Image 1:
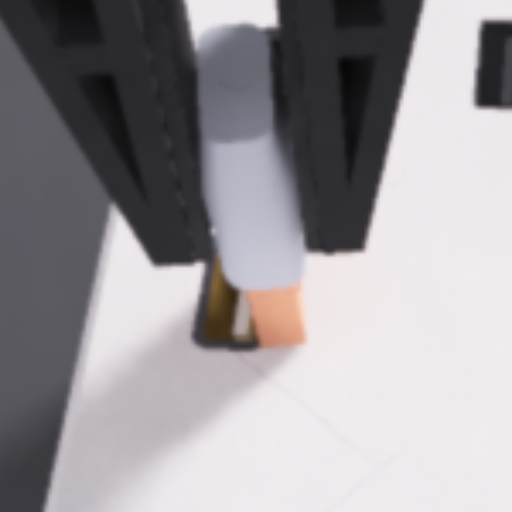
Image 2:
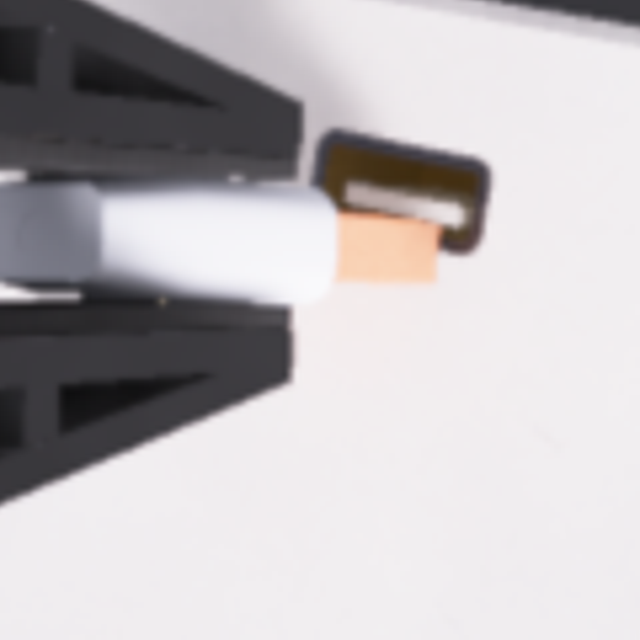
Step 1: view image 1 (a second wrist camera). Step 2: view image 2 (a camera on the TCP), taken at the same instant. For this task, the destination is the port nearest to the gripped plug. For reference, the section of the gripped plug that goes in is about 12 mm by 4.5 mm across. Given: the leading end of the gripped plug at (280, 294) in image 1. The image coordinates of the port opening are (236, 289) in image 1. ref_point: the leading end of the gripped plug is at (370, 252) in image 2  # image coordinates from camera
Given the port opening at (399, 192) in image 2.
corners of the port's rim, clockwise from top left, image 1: (220, 237), (270, 240), (253, 342), (202, 339)
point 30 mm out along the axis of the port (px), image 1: (191, 51)
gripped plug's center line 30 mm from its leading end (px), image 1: (234, 84)
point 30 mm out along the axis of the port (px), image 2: (104, 175)
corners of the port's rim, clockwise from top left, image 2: (330, 142), (481, 172), (468, 242), (318, 211)
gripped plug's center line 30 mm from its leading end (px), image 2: (32, 231)
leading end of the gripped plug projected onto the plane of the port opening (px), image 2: (376, 252)
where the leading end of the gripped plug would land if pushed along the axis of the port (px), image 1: (281, 299)
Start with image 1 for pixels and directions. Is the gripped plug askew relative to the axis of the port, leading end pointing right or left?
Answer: right
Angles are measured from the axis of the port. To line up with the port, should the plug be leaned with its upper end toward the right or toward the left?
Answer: Its upper end should be leaned toward the right.
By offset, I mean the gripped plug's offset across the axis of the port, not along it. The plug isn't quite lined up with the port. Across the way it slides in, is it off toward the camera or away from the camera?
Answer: toward
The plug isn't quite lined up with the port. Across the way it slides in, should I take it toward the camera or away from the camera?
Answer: away
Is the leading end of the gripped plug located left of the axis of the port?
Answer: no
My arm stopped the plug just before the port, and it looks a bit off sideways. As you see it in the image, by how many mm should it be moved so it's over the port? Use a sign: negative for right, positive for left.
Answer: +4.1 mm
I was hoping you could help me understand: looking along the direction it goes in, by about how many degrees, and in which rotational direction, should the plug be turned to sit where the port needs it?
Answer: 9° clockwise
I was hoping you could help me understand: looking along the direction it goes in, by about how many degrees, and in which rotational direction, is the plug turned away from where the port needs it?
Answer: 9° counterclockwise
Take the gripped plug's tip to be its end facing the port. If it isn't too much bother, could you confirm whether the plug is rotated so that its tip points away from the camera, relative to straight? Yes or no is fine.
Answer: Yes
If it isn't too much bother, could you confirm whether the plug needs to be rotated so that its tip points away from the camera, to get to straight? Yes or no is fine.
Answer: No
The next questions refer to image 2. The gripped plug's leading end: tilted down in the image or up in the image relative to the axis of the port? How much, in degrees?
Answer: down, 2 degrees
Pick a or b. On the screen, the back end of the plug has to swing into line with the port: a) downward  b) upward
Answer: a
